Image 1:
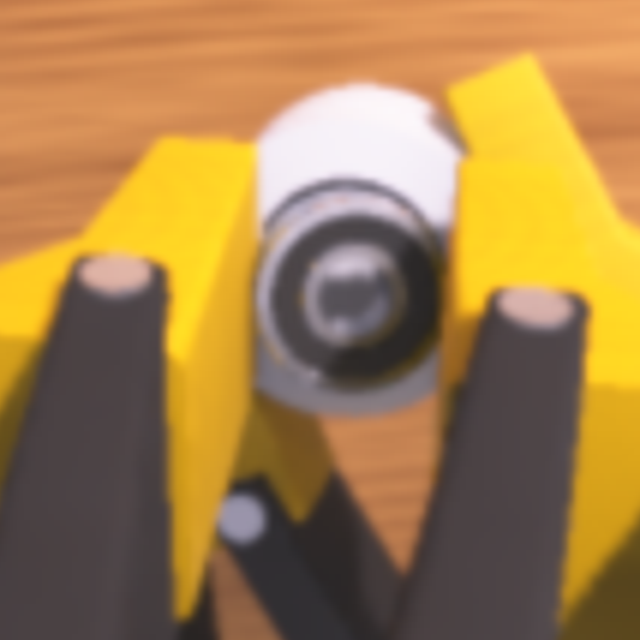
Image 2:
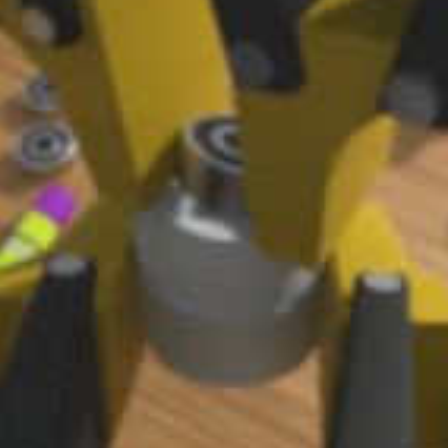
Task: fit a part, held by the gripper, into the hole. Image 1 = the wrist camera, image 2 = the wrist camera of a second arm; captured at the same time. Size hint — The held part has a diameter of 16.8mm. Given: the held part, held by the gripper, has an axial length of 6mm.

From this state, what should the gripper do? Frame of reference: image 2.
Tilt the part's tail end 13 degrees to the left, pivoting on its leading end. Then push it straight in.
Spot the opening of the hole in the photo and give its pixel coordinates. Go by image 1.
(347, 272)
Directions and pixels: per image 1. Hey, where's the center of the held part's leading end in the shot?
(344, 284)
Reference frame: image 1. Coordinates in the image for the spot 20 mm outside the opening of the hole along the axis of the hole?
(327, 341)
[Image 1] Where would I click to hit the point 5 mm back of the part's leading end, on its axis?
(353, 295)
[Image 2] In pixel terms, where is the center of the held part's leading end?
(233, 180)
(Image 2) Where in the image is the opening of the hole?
(233, 203)
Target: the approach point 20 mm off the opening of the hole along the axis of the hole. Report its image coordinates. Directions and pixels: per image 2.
(233, 69)
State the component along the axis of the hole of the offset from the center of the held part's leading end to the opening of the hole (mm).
3.8 mm
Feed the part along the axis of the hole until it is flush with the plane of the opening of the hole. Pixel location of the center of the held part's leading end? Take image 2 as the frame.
(233, 204)
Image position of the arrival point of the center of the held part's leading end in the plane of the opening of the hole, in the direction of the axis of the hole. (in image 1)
(347, 273)
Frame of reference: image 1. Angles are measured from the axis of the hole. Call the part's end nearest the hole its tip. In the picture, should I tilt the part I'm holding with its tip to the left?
No
